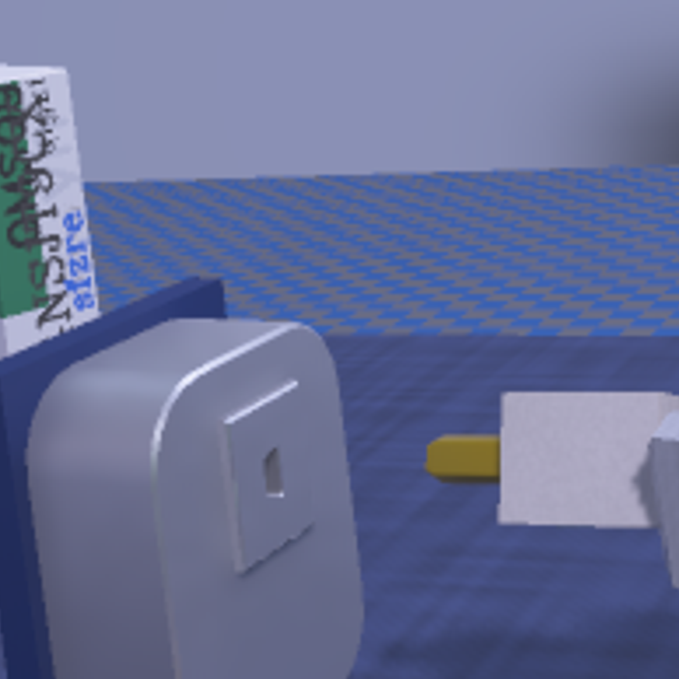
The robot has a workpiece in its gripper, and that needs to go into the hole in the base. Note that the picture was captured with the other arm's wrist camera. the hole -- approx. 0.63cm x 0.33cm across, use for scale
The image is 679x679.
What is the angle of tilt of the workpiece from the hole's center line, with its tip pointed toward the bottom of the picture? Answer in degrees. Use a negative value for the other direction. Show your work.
Tip at (430, 458)
20 mm back along its center line: (585, 460)
If it were straight, that would be at (585, 470)
The difference has a component of 10.4 px toward the top of the picture
At about 9.07 px/mm, that's 10.4 / 9.07 = 1.1 mm
Its rear end leans asin(1.1 / 20) = 3° that way, so its tip points toward the bottom of the picture
Answer: 3
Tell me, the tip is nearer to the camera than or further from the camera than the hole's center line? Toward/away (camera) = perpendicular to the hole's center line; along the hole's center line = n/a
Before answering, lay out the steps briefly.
Tip at (430, 458), hole at (273, 474)
Gap along the axis ≈ 24.0 mm
Pushed straight in, it lands at (261, 446)
Its miss has a component of 14.8 px nearer to the camera
Scale that way ≈ 4.5 px/mm
Offset = 14.8 / 4.5 = 3.3 mm
Answer: Nearer
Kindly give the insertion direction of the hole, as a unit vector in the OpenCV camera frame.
[-0.87, 0.03, 0.49]
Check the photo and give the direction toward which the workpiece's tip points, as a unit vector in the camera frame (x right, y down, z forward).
[-0.87, 0.09, 0.48]
